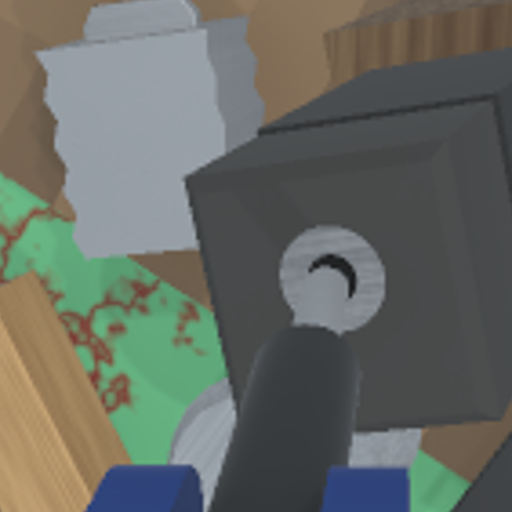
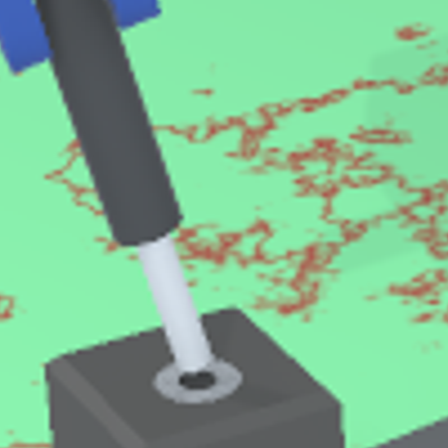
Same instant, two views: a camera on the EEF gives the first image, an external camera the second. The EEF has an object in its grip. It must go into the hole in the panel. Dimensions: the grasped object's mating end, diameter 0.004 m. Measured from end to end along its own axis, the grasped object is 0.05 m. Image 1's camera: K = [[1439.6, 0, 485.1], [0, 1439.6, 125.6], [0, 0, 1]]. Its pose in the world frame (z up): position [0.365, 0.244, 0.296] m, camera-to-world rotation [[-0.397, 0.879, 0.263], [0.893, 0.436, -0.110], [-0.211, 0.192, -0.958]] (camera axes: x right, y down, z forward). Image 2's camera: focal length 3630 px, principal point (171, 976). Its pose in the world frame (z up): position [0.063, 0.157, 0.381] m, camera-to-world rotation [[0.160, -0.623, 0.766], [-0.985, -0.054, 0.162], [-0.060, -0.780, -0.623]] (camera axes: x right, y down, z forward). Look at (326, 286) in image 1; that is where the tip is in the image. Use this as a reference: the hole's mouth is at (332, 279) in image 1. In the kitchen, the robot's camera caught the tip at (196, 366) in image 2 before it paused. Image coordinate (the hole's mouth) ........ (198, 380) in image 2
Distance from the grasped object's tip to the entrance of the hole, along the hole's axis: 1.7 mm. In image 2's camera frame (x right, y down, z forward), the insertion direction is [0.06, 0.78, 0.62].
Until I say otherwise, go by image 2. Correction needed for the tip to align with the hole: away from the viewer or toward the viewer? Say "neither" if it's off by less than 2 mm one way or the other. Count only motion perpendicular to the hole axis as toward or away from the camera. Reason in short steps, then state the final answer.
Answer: Image 2: tip at (196, 366), hole at (198, 380)
Image 1: tip at (326, 286), hole at (332, 279)
Let g be the gap along the axis, d the offset away from image 2's camera, and s the offset to the right in image 2
s ≈ 0.0 mm
In image 2 it looks 1.6 mm out along the axis: 0.87 g + 0.49 d = 1.6
In image 1 it looks 0.1 mm across the axis (down is positive): 0.53 d - 0.85 s = 0.1
Solving: g = 1.7 mm, d = 0.2 mm
Answer: neither

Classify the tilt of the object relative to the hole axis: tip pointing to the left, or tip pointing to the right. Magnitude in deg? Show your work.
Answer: Tip at (196, 366)
30 mm back along its center line: (113, 128)
If it were straight, that would be at (181, 117)
The difference has a component of 68.7 px to the left
At about 9.39 px/mm, that's 68.7 / 9.39 = 7.3 mm
Its rear end leans asin(7.3 / 30) = 14° that way, so its tip points to the right
Answer: Right, 14°
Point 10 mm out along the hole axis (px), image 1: (294, 315)
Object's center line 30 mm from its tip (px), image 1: (290, 449)
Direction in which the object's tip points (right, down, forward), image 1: [-0.03, -0.26, 0.97]
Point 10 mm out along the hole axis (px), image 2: (193, 300)
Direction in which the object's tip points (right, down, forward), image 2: [0.30, 0.75, 0.60]
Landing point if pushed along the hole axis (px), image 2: (197, 380)
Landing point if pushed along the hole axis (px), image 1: (332, 280)

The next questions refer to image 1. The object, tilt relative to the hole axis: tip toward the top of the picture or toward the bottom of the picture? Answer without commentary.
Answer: Up

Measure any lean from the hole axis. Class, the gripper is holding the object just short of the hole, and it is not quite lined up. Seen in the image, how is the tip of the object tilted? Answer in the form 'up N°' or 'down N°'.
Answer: up 4°
